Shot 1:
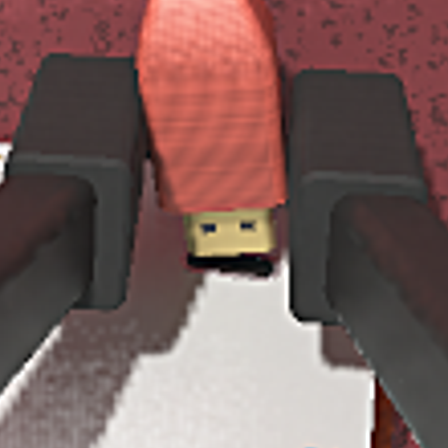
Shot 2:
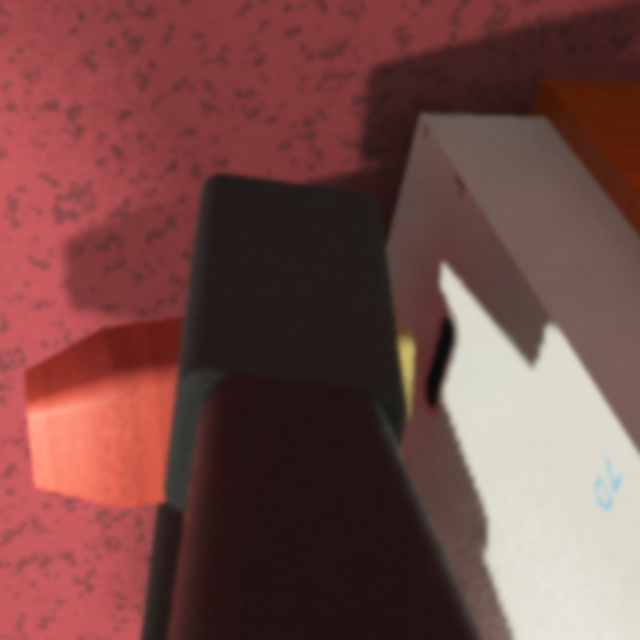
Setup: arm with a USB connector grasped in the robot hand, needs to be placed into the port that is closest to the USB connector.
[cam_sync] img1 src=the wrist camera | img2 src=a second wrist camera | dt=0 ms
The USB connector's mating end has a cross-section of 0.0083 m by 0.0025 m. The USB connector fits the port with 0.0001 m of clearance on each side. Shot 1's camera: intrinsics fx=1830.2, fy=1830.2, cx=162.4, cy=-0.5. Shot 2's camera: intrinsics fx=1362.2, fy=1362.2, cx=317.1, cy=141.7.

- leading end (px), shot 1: (232, 247)
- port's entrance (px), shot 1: (230, 263)
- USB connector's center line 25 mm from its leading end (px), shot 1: (202, 16)
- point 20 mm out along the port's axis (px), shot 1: (242, 90)
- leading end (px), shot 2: (409, 374)
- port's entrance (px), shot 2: (440, 362)
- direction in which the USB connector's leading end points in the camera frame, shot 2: [0.97, -0.10, 0.22]
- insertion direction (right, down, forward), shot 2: [0.95, 0.02, 0.32]
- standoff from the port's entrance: 3.1 mm
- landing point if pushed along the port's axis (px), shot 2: (446, 372)
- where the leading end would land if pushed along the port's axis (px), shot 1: (230, 273)
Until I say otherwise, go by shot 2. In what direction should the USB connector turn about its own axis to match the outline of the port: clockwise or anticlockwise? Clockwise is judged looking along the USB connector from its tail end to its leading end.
clockwise
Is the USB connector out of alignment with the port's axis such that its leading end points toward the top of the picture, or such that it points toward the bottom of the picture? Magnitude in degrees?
up, 6 degrees
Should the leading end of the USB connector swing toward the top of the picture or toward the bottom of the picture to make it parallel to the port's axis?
down
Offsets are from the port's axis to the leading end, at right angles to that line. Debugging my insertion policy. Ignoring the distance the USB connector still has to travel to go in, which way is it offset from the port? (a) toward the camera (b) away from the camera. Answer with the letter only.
a
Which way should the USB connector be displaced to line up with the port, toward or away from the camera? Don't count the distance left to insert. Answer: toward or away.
away
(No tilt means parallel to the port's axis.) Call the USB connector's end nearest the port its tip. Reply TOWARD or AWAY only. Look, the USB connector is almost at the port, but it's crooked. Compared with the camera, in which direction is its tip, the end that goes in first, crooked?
TOWARD
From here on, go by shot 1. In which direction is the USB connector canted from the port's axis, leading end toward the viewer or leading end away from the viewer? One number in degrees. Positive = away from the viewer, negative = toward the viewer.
-2
